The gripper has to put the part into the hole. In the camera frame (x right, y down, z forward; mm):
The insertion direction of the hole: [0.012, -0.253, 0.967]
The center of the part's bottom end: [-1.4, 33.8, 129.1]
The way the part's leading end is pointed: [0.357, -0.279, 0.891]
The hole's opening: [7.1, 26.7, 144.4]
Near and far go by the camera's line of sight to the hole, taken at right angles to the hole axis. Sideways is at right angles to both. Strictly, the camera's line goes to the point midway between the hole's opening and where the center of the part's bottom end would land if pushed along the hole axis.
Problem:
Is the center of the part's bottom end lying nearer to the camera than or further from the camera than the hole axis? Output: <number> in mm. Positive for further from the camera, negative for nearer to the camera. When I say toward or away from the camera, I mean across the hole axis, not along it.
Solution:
+3
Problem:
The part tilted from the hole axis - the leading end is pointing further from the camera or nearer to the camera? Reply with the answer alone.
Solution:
nearer
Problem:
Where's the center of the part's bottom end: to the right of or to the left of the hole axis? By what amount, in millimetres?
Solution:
8 mm left
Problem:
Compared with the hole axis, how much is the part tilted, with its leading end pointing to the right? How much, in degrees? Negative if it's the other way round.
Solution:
+20
